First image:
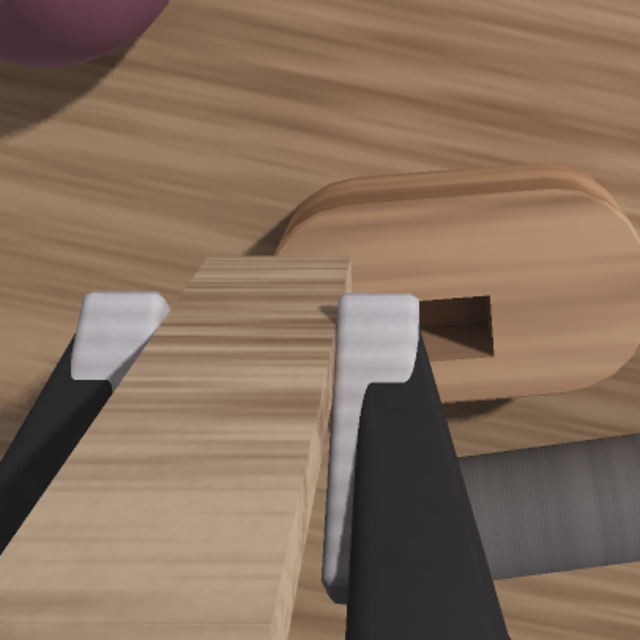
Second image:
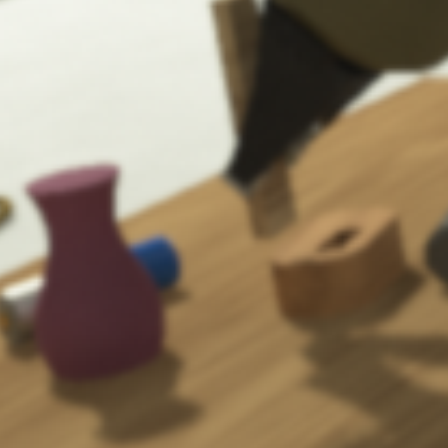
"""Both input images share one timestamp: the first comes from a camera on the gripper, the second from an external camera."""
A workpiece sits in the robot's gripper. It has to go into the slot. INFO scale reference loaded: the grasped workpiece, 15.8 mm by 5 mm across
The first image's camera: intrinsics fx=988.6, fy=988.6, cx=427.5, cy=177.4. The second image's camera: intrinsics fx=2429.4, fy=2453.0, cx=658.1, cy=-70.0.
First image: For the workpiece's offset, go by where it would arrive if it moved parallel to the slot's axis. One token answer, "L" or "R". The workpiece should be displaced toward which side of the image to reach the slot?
R
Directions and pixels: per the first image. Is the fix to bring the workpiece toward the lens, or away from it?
Away from the lens, 6.4 mm.
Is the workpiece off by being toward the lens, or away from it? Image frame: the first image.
Toward the lens, 6.4 mm.
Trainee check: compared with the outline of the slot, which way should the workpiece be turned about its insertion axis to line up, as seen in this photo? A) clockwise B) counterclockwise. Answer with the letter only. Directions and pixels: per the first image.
B
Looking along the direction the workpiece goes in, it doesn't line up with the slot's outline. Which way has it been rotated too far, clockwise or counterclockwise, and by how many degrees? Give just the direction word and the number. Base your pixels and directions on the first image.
clockwise 5
